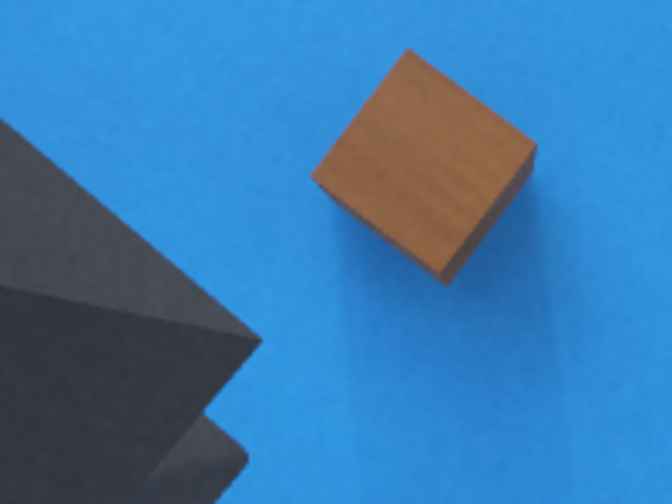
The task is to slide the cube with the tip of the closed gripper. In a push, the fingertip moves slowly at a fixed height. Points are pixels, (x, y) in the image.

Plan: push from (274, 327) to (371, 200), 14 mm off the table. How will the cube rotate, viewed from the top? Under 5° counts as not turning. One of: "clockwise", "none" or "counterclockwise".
clockwise
